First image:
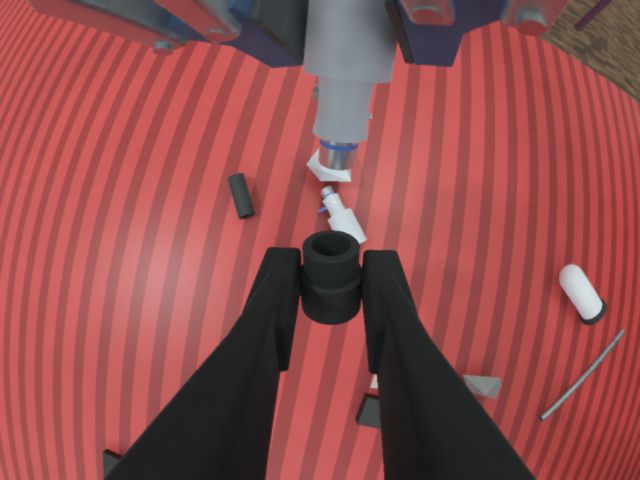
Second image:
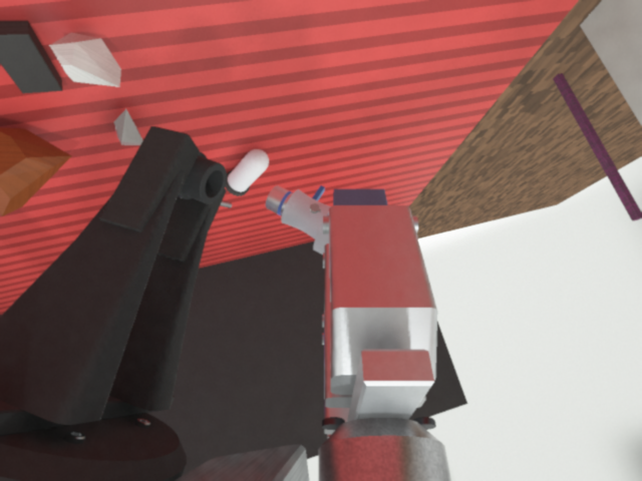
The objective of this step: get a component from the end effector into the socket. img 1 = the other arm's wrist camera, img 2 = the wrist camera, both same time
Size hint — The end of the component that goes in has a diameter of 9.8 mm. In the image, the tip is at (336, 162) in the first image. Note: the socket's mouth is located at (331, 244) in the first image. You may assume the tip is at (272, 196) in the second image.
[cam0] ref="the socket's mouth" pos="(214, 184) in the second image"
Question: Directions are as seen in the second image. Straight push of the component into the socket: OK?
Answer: No. Tilt the component's back end 6 degrees toward the top of the picture and 4 degrees nearer to the camera, pivoting on its tip. Shift the component 3.5 mm toward the bottom of the picture and 2.9 mm nearer to the camera. Then guide it straight in.
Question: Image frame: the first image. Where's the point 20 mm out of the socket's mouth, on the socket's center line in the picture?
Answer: (330, 179)
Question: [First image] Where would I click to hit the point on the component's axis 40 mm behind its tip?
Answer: (355, 7)
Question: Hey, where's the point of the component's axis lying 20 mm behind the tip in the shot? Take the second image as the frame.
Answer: (318, 220)
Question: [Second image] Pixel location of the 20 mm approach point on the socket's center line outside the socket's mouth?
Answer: (258, 201)
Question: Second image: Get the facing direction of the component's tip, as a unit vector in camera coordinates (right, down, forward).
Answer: [-0.87, -0.46, 0.16]
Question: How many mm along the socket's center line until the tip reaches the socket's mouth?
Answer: 23.0 mm
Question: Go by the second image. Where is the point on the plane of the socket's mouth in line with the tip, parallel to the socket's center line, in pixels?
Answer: (221, 177)
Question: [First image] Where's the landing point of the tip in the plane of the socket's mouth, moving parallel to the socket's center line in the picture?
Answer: (336, 236)
